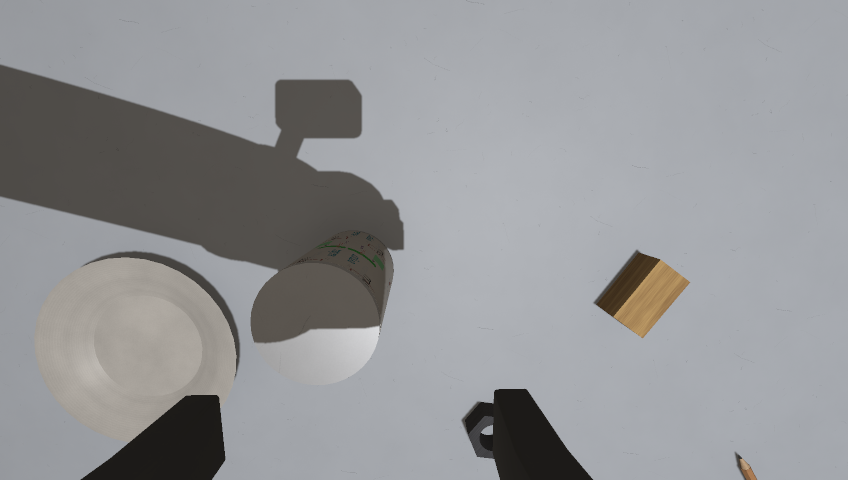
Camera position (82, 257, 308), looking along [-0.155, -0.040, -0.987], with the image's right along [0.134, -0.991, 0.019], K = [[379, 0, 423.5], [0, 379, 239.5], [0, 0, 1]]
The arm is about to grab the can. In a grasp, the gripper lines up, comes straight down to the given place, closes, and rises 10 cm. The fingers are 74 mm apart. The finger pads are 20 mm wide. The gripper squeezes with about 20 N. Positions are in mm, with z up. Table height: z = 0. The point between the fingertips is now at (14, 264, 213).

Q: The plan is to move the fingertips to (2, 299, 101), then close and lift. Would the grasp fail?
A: No.
